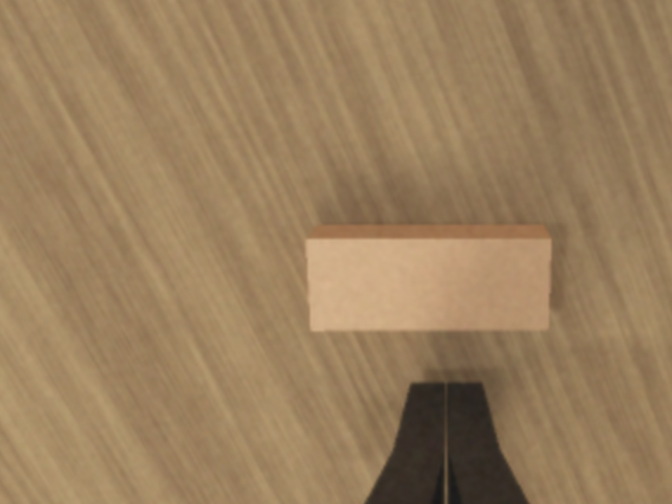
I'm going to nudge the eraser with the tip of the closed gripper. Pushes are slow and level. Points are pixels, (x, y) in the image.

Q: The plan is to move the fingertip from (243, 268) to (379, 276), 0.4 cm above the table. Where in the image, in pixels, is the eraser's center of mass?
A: (429, 276)

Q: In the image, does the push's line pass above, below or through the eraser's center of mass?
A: Through it

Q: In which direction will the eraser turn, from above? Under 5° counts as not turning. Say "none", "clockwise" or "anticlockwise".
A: none
